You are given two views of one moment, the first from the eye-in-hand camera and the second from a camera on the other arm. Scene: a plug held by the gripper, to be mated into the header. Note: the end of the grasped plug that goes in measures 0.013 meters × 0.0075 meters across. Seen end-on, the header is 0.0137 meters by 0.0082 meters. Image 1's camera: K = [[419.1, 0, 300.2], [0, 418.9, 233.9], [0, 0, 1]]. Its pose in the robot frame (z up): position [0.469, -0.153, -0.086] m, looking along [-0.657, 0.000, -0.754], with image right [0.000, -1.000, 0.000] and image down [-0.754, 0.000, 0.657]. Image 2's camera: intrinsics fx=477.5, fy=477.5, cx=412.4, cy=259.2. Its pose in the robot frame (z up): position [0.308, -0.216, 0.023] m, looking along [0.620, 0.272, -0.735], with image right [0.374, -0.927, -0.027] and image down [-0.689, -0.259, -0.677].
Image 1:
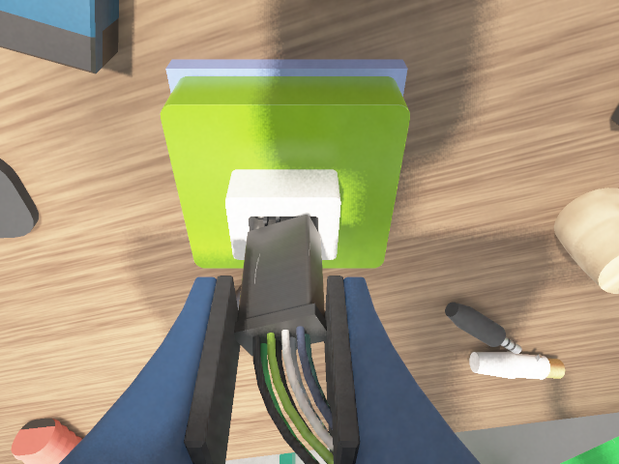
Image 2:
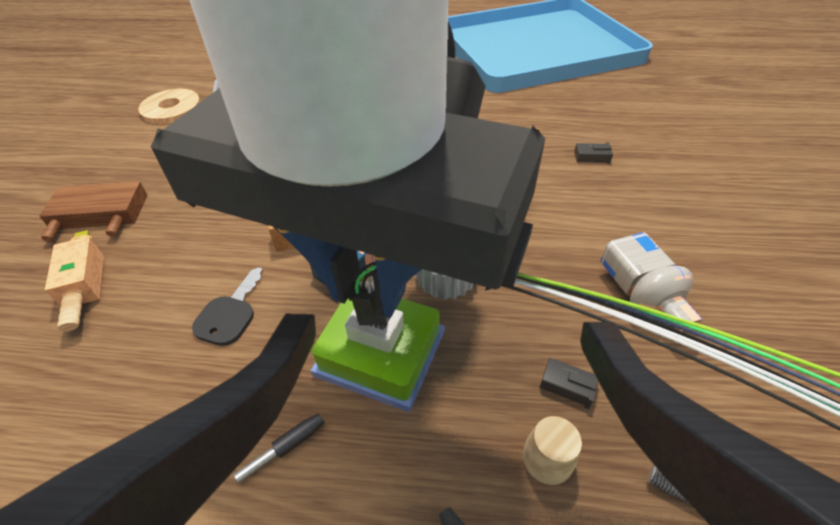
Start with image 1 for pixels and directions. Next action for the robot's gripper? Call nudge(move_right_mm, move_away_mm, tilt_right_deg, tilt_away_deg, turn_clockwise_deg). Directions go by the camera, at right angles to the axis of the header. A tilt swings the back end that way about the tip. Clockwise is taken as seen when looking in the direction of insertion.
nudge(-0.1, -0.1, -1, -5, 22)
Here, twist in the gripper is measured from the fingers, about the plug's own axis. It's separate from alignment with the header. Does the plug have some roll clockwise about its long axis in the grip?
No
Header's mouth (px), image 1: [283, 231]
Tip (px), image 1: [284, 234]
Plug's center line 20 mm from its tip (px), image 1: [281, 323]
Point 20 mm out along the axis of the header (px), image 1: [280, 312]
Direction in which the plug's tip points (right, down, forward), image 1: [-0.01, -0.72, 0.69]
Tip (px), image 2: [373, 318]
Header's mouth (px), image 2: [373, 318]
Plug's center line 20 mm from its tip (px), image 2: [367, 292]
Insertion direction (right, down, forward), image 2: [0.03, 0.68, 0.74]
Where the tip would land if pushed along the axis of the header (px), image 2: [373, 318]
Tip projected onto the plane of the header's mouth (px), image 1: [284, 232]
